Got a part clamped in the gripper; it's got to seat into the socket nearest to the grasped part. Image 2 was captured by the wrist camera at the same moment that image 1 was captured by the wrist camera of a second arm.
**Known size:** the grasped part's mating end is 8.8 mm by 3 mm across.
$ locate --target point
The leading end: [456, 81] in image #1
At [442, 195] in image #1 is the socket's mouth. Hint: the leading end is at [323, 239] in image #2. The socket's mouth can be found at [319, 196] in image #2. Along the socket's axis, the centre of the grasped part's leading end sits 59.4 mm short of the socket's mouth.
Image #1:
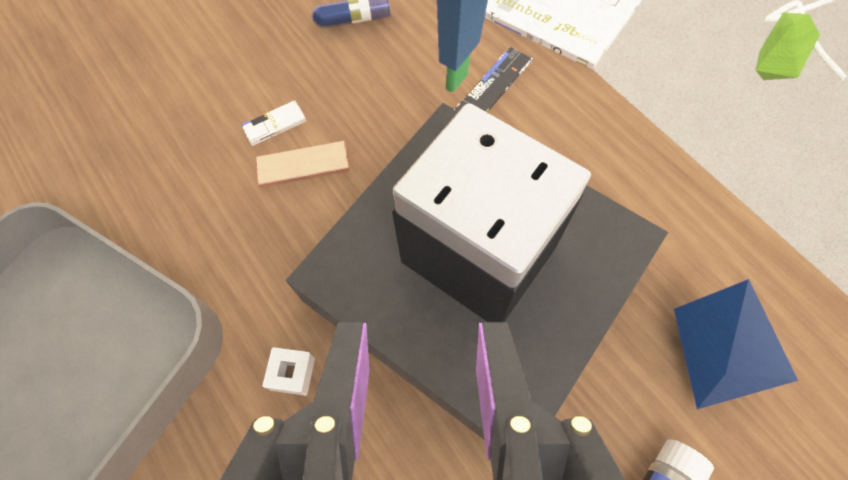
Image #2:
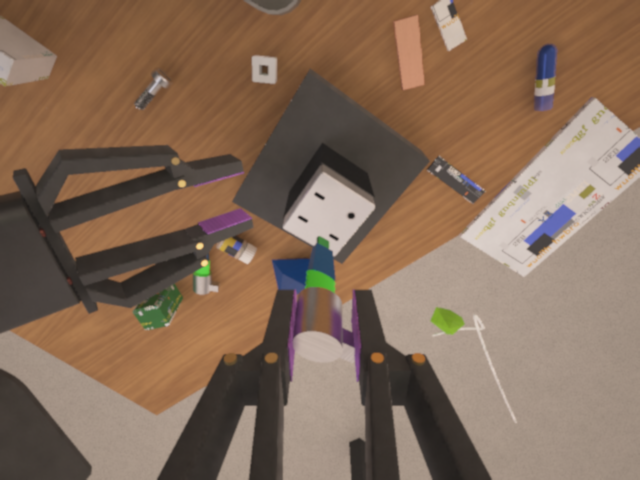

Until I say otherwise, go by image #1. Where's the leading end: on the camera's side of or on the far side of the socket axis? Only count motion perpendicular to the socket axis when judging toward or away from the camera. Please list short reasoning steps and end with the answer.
Image #1: leading end at [456, 81], socket at [442, 195]
Image #2: leading end at [323, 239], socket at [319, 196]
Let g be the gap along the axis, d the offset away from image #1's camera, and s the offset to the right in image #1
s ≈ 3.6 mm
In image #1 it looks 31.4 mm out along the axis: 0.48 g + 0.87 d - 0.02 s = 31.4
In image #2 it looks 3.2 mm across the axis (right is positive): 1.0 d + 0.04 s = 3.2
Solving: g = 60.0 mm, d = 3.1 mm
Final answer: Far side
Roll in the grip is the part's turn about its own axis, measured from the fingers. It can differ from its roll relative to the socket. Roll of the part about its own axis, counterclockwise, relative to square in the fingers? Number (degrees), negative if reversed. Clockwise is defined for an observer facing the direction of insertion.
-32
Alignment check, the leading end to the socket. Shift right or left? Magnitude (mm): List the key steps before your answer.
Leading end at [456, 81], socket at [442, 195]
Gap along the axis ≈ 59.4 mm
Pushed straight in, it lands at [452, 188]
Its miss has a component of 9.4 px right
Scale that way ≈ 2.63 px/mm
Offset = 9.4 / 2.63 = 3.6 mm
Final answer: Left, 3.6 mm
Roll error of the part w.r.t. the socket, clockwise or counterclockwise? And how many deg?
Counterclockwise, 2 degrees
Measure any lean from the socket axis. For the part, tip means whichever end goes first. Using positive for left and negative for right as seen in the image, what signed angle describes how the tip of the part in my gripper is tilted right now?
2°
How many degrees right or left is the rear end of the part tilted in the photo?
2° right.
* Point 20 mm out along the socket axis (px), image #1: [442, 166]
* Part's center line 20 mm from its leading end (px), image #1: [461, 25]
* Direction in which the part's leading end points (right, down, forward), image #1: [0.00, 0.38, 0.93]
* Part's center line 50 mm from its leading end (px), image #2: [320, 292]
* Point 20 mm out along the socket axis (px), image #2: [319, 207]
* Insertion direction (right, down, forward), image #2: [0.00, -0.51, 0.86]
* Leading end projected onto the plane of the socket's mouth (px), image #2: [323, 200]
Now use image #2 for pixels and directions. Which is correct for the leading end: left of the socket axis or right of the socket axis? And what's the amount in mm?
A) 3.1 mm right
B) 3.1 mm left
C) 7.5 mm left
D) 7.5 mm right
A
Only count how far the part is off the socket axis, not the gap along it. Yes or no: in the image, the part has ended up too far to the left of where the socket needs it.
No
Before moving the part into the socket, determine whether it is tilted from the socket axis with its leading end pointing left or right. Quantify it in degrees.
Right, 1 degree
